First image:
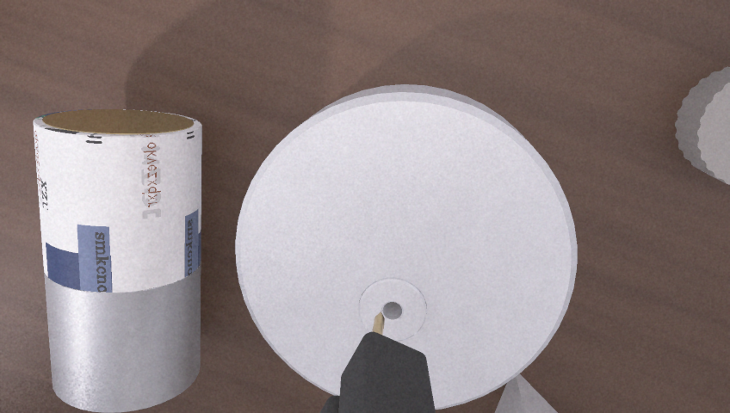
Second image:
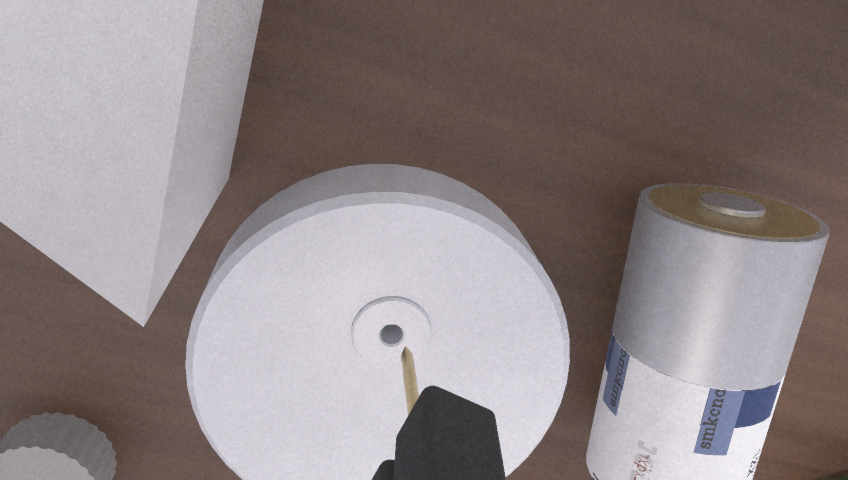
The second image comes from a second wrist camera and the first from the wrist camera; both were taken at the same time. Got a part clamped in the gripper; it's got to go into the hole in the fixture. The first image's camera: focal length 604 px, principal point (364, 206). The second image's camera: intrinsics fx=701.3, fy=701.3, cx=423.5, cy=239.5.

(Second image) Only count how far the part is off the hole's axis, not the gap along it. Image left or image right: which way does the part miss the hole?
Image right
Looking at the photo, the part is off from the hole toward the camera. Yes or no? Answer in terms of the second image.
No
